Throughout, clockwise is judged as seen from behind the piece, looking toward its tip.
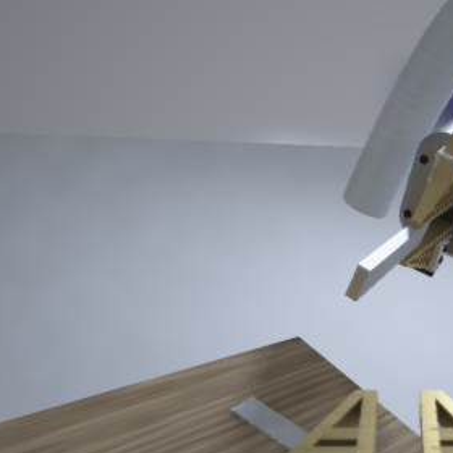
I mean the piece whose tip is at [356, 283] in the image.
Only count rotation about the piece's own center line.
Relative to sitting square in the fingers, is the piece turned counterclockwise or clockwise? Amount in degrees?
counterclockwise, 6.6 degrees
